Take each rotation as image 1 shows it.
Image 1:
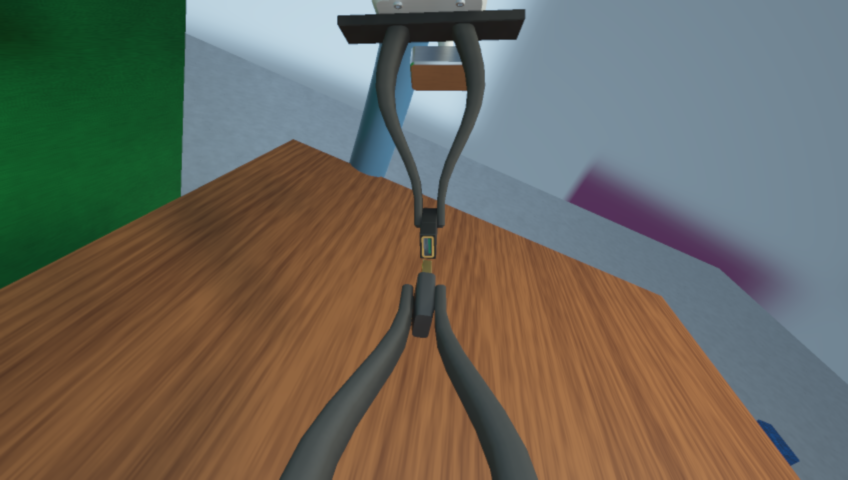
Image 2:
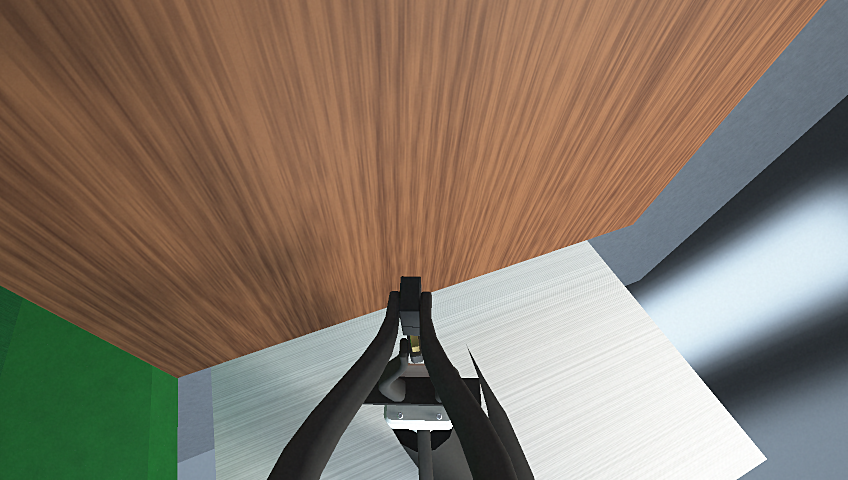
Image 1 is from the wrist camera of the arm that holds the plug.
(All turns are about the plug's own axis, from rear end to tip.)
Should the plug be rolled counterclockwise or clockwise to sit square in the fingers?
counterclockwise
